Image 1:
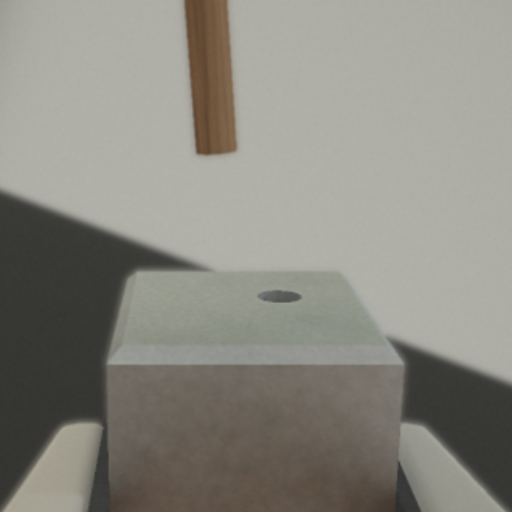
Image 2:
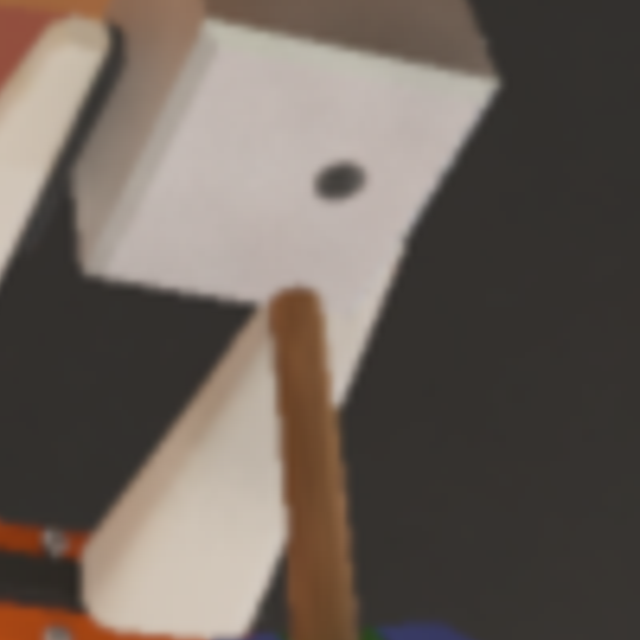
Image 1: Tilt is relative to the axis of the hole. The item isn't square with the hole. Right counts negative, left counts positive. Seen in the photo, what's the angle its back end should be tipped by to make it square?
-5°

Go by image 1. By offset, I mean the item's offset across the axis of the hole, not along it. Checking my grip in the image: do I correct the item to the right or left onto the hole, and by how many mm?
Right, 9 mm
